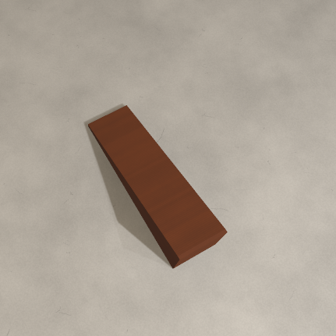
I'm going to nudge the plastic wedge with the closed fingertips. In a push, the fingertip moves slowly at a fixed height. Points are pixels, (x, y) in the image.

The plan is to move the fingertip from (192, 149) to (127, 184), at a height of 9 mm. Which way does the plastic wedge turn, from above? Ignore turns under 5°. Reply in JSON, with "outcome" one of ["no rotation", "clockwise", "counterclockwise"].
{"outcome": "counterclockwise"}
